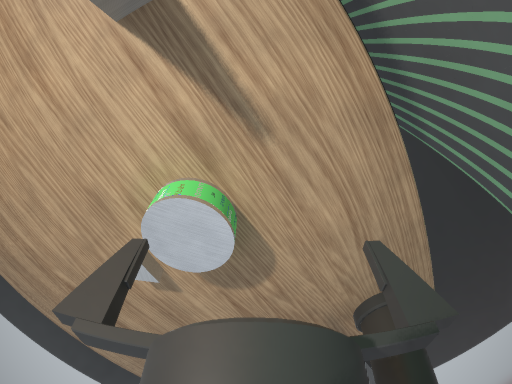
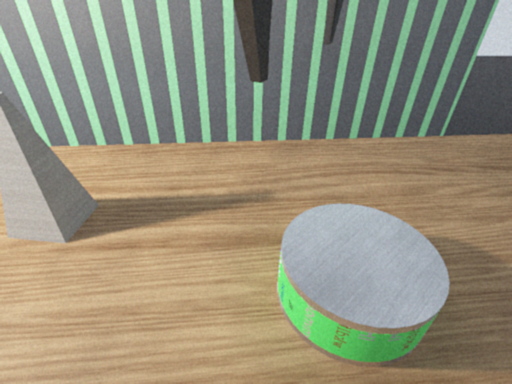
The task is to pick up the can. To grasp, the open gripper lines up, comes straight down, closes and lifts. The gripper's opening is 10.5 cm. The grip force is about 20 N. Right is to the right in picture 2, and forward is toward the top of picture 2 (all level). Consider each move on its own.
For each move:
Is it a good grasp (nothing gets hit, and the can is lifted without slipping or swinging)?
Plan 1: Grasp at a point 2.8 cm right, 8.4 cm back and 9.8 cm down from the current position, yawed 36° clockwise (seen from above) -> Yes.
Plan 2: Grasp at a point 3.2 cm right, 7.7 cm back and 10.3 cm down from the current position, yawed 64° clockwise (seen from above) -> Yes.
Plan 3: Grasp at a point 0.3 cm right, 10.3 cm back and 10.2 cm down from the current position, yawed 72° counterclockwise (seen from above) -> No.
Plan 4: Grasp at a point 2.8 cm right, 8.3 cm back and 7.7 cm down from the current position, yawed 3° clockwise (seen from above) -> No.
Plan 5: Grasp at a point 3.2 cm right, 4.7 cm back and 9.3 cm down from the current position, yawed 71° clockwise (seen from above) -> No.
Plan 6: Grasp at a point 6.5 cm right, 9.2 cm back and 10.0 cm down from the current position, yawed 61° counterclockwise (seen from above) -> No.
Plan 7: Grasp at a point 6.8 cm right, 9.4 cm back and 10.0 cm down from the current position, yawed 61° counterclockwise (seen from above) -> No.
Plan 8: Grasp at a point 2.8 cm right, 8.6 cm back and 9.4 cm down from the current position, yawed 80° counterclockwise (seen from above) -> Yes.
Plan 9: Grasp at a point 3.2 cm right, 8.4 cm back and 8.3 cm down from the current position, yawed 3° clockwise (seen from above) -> Yes.
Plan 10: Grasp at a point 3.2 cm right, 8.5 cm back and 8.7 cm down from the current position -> Yes.
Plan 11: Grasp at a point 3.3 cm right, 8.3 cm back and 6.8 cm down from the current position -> No.
